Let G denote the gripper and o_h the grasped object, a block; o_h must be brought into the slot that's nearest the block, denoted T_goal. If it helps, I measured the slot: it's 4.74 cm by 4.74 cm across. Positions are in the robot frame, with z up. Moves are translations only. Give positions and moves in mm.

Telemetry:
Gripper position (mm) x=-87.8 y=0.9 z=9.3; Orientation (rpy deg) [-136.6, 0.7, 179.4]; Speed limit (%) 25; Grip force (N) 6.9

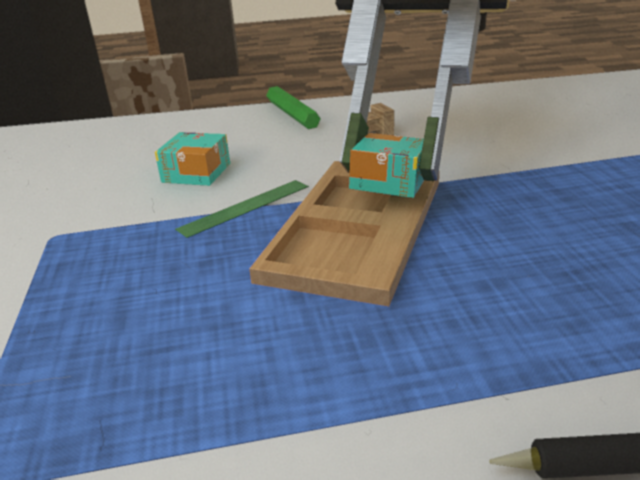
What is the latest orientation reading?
[-136.6, 0.7, 179.4]

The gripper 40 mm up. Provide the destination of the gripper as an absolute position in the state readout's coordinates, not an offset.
x=-87.8 y=0.9 z=49.3
